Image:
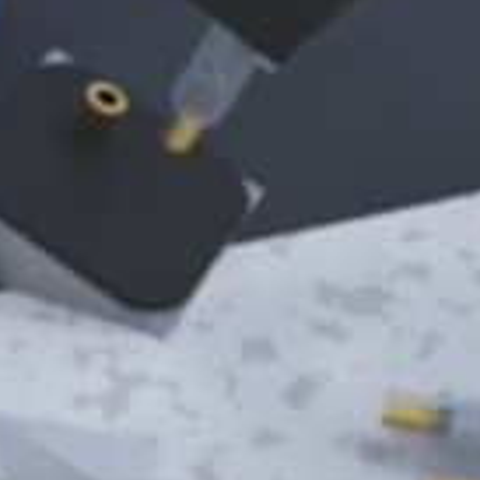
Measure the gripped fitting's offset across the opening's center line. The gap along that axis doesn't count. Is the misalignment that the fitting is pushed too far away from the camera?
No
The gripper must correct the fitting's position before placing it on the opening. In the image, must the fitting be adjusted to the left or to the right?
To the left
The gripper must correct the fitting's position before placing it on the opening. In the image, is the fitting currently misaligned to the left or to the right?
To the right
